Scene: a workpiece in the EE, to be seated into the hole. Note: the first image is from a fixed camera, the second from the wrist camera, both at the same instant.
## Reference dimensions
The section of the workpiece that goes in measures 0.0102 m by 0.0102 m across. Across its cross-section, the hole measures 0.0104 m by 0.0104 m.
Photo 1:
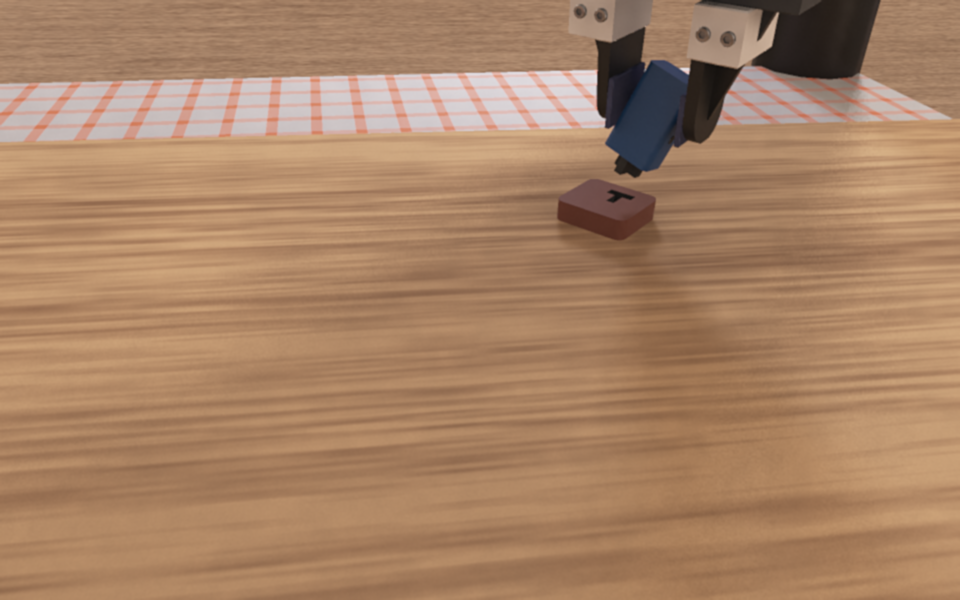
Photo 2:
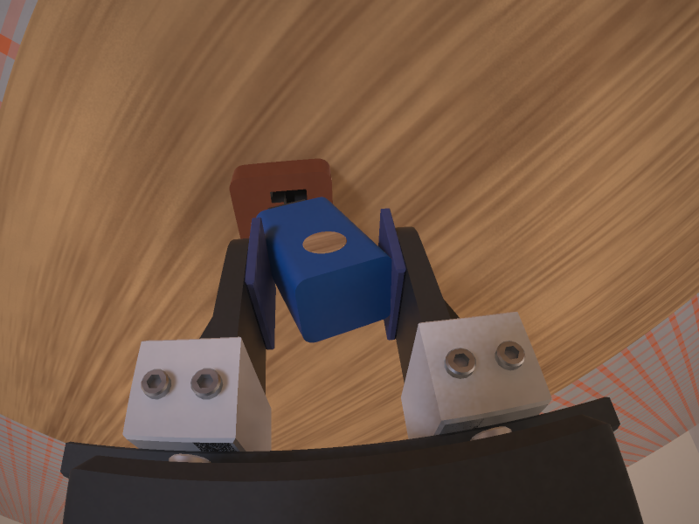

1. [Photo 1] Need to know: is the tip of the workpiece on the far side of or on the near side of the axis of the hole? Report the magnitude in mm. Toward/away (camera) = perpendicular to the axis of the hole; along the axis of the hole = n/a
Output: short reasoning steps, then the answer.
Photo 1: tip at (622, 171), hole at (616, 197)
Photo 2: tip at (288, 220), hole at (289, 205)
Let g be the gap along the axis, d the offset away from photo 1's camera, and s the offset to the right in photo 1
s ≈ 0.9 mm
In photo 1 it looks 9.8 mm out along the axis: 0.91 g + 0.41 d = 9.8
In photo 2 it looks 3.9 mm out along the axis: 0.56 g - 0.69 d - 0.46 s = 3.9
Solving: g = 9.9 mm, d = 1.8 mm
Answer: 1.8 mm to the far side

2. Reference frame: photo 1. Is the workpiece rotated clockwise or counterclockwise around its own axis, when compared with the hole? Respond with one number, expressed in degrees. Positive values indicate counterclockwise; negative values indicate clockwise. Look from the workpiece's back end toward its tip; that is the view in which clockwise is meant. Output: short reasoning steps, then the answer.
Across its tip, its midline runs from (612, 164) to (632, 178)
Matched to the hole, that would run from (612, 164) to (632, 178)
So it's rolled about 0°
Answer: 0

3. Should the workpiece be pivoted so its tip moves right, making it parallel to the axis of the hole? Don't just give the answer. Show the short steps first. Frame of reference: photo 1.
Tip at (622, 171)
30 mm back along its center line: (664, 99)
If it were straight, that would be at (633, 91)
The difference has a component of 32.0 px right
At about 2.89 px/mm, that's 32.0 / 2.89 = 11.1 mm
Its back end leans asin(11.1 / 30) = 22° that way, so its tip points left
Answer: yes

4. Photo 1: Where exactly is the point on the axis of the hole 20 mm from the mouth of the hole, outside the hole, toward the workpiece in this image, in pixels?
(623, 146)

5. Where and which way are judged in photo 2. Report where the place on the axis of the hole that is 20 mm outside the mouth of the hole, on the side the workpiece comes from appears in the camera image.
(288, 250)

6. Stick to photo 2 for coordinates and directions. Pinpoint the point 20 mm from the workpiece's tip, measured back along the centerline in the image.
(312, 253)

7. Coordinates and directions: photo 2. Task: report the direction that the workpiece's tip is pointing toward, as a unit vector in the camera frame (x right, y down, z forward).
[-0.40, -0.46, 0.79]

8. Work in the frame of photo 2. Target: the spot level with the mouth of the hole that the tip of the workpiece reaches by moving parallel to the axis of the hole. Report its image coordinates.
(289, 199)

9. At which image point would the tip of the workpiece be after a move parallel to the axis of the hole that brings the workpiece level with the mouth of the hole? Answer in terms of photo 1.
(619, 195)
